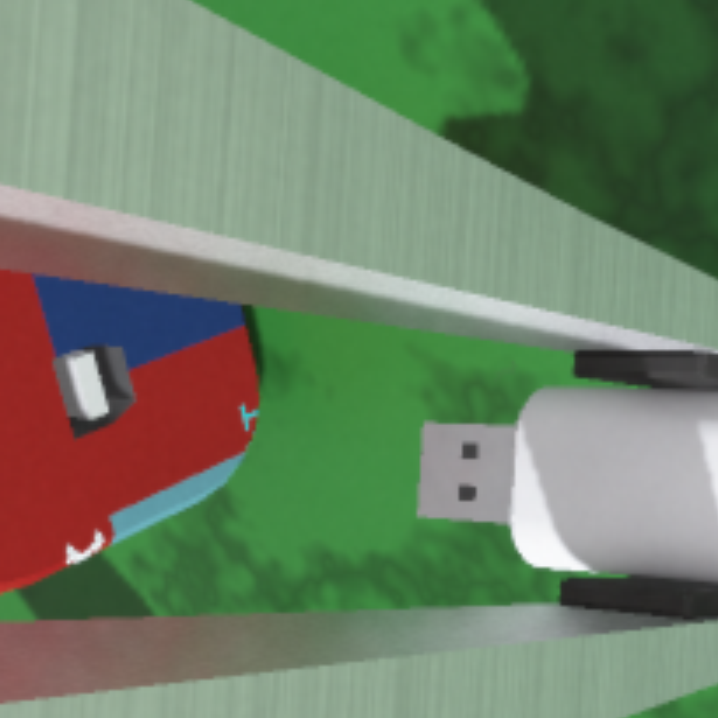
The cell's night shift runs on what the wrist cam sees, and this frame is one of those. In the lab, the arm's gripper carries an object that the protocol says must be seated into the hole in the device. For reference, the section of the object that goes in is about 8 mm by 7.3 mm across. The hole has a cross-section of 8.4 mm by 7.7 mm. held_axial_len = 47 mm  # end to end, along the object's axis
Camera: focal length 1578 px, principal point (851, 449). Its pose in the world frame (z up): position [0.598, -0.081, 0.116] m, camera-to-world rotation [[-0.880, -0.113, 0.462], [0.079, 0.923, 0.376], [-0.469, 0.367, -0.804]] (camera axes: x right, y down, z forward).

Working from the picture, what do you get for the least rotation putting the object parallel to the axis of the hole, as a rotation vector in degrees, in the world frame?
[0, 0, -5]
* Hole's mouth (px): (96, 386)
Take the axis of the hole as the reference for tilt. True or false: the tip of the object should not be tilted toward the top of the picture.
False
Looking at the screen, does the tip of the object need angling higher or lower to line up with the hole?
Higher
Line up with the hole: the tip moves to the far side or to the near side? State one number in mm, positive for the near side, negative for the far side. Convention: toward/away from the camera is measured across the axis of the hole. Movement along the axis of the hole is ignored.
1.3
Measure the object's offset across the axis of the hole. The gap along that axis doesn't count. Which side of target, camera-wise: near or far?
Far.
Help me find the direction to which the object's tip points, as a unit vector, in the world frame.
[1.00, 0.08, 0.00]
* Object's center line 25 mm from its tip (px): (685, 484)
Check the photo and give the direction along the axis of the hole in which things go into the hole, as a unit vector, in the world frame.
[1.00, 0.00, 0.00]
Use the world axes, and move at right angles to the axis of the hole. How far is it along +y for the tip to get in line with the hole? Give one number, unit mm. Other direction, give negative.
-3.2
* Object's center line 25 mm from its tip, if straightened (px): (688, 508)
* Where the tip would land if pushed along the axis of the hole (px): (103, 417)
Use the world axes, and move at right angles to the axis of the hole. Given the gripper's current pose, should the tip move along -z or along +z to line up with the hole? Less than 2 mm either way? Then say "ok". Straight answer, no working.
ok
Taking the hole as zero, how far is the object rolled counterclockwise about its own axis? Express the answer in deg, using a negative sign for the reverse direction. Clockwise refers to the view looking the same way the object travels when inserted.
-25
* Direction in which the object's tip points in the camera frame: [-0.87, -0.04, 0.49]
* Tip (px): (448, 471)
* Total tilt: 5°
